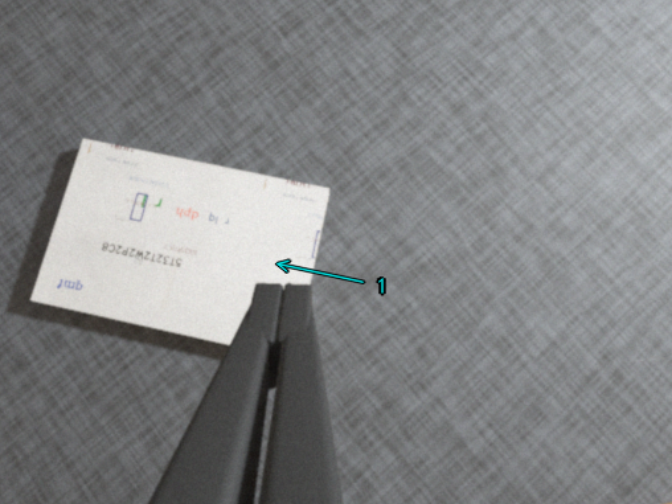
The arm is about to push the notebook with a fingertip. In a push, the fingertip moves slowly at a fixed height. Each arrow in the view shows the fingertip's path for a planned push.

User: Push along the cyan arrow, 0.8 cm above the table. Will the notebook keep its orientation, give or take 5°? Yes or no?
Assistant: Yes

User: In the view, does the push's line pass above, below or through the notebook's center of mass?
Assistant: Through it

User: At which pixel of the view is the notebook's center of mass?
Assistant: [186, 244]

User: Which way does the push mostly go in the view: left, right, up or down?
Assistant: left

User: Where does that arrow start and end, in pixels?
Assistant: From [363, 282] to [277, 263]
